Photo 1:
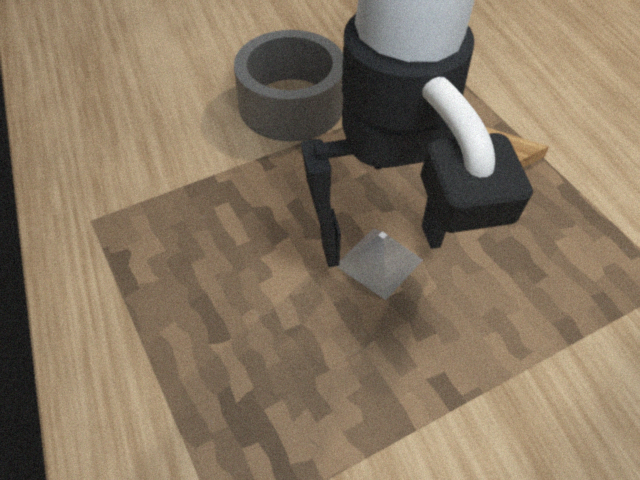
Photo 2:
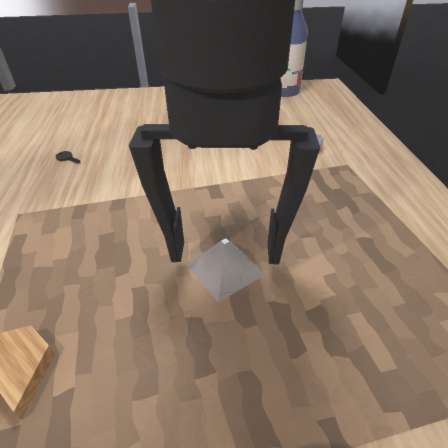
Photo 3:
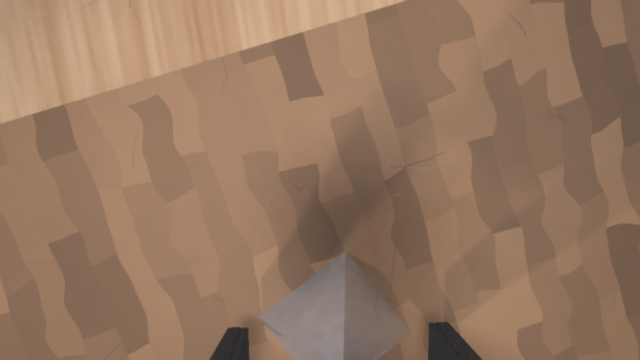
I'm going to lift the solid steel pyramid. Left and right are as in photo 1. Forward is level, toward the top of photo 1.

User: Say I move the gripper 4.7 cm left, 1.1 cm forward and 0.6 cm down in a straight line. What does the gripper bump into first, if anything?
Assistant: The solid steel pyramid
